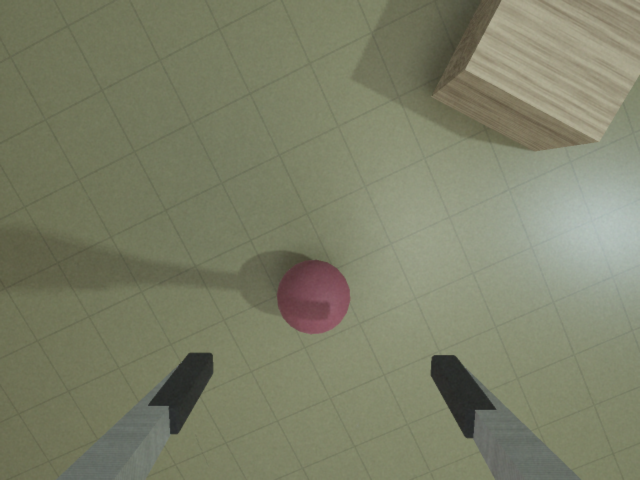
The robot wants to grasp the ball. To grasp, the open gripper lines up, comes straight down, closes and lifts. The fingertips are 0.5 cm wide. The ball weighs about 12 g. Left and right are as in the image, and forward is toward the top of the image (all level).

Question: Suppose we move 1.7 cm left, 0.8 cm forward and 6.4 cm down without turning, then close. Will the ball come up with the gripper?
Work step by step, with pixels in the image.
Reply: Open fingertips: (215, 285) and (357, 286)
Their height above the table: 0.9 cm
Way in: clear.
The fingers overlap it by 2.4 cm from their tips.
Width at the pads: 3.3 cm
Once gripped, the pads press on it head-on.
Weight: about 12 g
Center of mass: (313, 296), 0.3 cm horizontally from the middle of where it's gripped
The pads can hold that.
Answer: Yes.

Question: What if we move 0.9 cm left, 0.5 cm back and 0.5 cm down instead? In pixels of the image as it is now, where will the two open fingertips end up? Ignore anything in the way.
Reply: (191, 370) and (396, 372)

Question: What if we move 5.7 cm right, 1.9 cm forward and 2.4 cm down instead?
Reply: (383, 284) and (569, 286)

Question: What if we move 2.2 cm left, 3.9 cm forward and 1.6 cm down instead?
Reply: (158, 233) and (357, 235)

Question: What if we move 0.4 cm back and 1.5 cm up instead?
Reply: (198, 403) and (445, 406)

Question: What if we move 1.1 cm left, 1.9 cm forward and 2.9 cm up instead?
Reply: (125, 347) and (420, 350)

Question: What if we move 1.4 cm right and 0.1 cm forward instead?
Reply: (259, 359) and (476, 361)

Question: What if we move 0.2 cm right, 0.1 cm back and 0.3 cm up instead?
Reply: (218, 371) and (441, 374)

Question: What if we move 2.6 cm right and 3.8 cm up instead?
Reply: (283, 447) and (602, 451)
